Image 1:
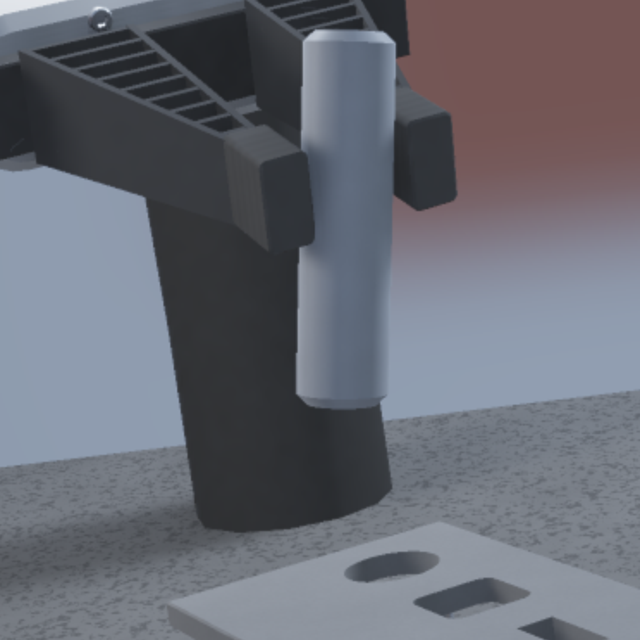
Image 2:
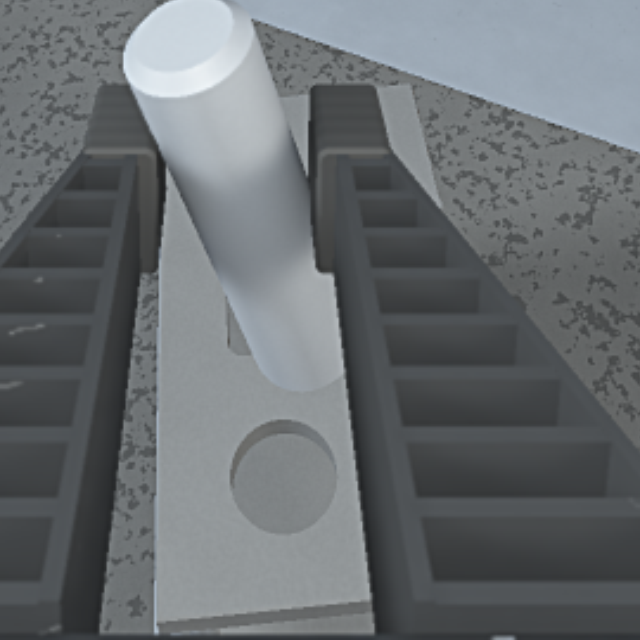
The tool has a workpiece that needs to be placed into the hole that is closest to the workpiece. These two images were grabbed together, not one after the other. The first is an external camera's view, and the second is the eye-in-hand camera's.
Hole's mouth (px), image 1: [392, 566]
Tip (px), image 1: [342, 403]
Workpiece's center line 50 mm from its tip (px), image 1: [347, 129]
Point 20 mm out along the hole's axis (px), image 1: [377, 462]
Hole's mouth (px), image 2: [283, 474]
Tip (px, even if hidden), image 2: [308, 343]
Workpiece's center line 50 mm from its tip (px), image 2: [221, 127]
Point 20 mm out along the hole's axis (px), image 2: [273, 409]
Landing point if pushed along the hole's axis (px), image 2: [321, 456]
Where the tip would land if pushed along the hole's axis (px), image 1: [366, 578]
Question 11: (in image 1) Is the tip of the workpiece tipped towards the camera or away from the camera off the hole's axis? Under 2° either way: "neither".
Towards
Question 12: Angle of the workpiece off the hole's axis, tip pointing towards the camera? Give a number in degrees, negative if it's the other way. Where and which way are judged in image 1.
4
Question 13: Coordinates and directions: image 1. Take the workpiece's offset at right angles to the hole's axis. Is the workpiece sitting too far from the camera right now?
No
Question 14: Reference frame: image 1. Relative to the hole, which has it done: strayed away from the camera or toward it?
toward
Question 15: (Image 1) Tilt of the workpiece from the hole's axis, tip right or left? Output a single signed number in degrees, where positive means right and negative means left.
-9
